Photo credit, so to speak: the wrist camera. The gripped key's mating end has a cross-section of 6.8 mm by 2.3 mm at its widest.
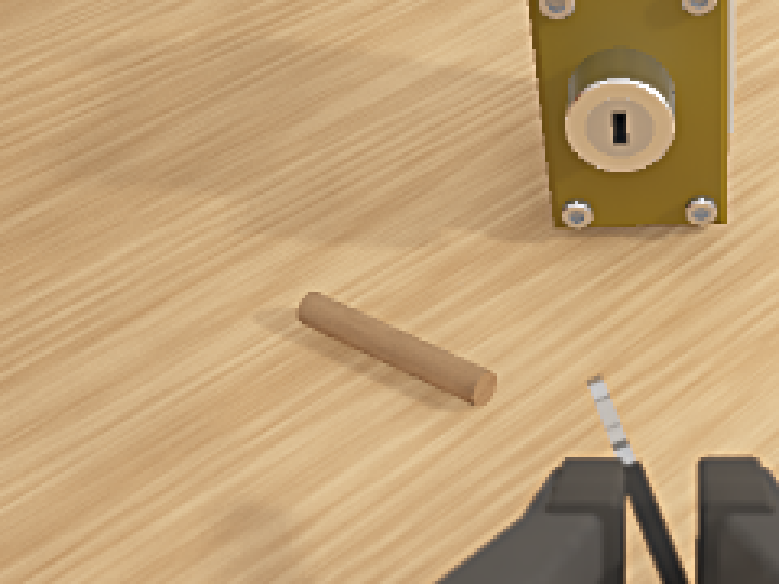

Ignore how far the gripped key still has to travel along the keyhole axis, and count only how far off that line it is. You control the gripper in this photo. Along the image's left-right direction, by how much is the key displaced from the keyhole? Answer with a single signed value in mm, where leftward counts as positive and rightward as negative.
+2 mm

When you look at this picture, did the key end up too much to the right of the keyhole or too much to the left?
left

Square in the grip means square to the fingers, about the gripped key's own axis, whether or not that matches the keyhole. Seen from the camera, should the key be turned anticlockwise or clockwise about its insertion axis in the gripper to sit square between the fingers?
Clockwise

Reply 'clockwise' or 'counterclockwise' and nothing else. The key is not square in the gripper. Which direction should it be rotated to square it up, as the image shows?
clockwise

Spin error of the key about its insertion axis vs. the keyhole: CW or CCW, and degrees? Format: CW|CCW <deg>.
CCW 11.1

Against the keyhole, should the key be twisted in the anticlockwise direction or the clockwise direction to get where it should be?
clockwise

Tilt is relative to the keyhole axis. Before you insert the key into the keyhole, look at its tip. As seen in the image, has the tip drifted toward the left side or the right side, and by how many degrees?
The left side, 17.9 degrees
